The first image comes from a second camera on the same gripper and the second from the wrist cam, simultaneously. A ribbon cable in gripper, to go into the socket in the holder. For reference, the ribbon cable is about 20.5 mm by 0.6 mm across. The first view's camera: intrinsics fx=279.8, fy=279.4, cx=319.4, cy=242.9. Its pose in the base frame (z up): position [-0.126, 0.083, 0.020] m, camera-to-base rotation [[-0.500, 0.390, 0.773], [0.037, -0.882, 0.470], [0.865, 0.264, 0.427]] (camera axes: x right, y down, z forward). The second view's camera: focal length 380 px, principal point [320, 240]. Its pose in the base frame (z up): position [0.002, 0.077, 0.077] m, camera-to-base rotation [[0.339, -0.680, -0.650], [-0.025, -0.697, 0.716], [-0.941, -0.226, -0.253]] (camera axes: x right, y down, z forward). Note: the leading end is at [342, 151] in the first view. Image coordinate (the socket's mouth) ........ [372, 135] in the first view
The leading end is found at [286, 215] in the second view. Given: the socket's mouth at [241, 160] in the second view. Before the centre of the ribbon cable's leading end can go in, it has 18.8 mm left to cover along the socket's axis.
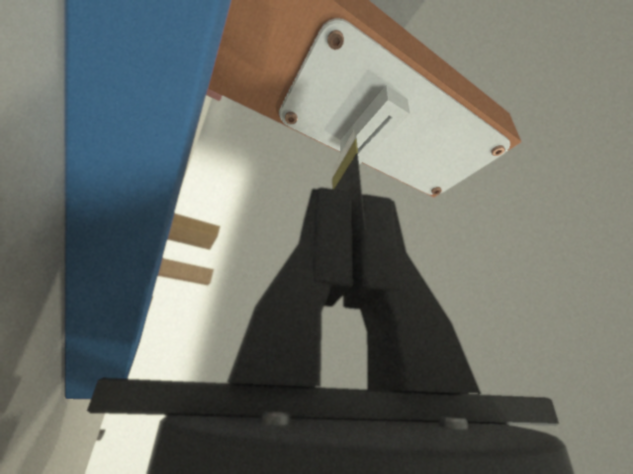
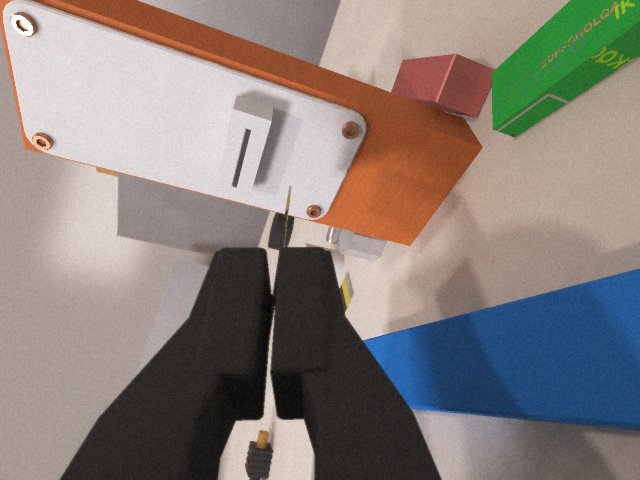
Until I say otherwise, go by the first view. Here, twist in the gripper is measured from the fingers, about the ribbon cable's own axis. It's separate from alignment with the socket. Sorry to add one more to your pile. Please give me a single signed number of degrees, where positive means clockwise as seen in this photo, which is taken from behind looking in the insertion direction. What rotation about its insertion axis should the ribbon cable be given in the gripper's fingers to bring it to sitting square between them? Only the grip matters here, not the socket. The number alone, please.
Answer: -8

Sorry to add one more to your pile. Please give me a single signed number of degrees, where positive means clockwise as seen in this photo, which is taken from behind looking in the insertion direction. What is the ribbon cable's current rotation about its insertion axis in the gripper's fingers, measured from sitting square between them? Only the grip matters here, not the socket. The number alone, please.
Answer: 8
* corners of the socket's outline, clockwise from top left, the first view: [388, 115], [391, 117], [358, 153], [355, 151]
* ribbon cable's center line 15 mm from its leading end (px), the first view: [345, 186]
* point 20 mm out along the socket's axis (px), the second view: [231, 201]
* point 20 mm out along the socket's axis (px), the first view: [375, 172]

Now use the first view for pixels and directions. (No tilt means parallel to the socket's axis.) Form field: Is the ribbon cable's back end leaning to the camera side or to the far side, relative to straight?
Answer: The back end leans 2° to the far side.

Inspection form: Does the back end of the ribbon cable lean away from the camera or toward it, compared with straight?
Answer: The back end leans 2° away from the camera.

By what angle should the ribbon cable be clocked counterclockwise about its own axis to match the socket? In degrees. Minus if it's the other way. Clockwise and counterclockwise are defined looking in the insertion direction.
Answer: -11
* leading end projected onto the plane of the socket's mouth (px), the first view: [342, 116]
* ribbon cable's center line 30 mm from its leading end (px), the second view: [273, 300]
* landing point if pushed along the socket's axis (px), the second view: [289, 177]

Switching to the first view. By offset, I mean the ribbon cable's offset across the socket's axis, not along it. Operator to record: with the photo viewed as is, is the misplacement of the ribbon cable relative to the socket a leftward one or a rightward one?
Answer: Leftward

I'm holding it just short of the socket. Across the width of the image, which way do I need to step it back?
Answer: To the right.

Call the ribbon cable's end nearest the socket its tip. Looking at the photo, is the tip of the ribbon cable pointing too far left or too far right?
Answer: It's pointing too far left.
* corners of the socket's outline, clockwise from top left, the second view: [246, 129], [251, 130], [236, 187], [232, 186]

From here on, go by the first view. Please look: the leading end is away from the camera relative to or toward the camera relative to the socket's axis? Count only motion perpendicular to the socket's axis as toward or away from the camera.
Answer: toward

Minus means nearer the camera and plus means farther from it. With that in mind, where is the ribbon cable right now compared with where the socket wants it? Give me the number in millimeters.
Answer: -10.7 mm

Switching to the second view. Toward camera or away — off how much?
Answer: 3.3 mm away from the camera.

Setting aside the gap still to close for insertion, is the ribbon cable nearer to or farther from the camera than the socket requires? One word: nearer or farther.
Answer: farther
